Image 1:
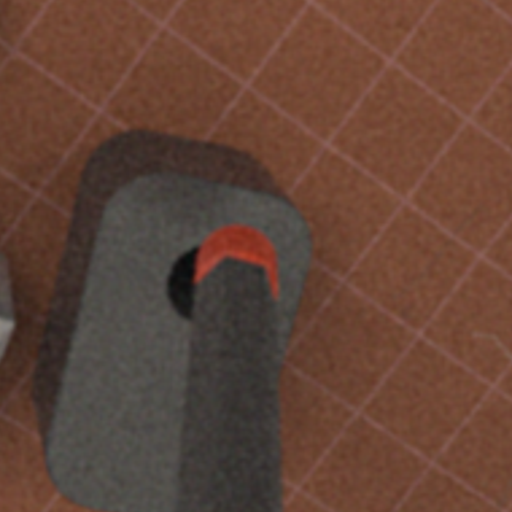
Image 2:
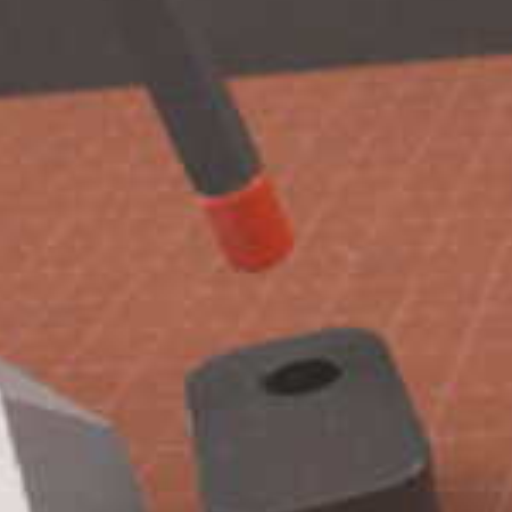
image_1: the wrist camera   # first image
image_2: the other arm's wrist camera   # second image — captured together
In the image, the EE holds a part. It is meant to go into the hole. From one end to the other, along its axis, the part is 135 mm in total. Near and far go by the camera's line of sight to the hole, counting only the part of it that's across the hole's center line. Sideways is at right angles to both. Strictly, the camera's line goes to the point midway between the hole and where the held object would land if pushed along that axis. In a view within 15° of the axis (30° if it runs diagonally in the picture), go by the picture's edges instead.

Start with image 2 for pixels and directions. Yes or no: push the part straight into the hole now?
No. Swing the part's rear end 11° right and 3° away from the camera, pivoting on its leading end. Move the part 1 mm right and 9 mm toward the camera. Then slide it straight in.
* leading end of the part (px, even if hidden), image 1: (237,260)
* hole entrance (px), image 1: (208,284)
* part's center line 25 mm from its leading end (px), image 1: (235,323)
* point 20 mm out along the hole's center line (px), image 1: (234,332)
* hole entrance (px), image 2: (301,375)
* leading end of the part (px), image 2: (264,256)
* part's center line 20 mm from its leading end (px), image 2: (212,141)
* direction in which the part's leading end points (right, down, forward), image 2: [0.30, 0.81, 0.50]
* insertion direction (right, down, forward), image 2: [0.13, 0.89, 0.44]
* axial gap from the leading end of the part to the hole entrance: 17 mm
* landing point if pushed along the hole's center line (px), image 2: (286,353)
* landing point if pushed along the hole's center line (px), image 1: (215,225)
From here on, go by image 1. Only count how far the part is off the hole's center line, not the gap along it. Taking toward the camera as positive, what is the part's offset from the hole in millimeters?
7 mm
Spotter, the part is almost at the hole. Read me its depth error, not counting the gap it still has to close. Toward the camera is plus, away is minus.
+7 mm
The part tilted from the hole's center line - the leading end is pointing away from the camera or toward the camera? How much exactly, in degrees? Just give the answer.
6° away
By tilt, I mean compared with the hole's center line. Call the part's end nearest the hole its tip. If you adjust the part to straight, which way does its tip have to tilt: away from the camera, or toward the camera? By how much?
Toward the camera, 6 degrees
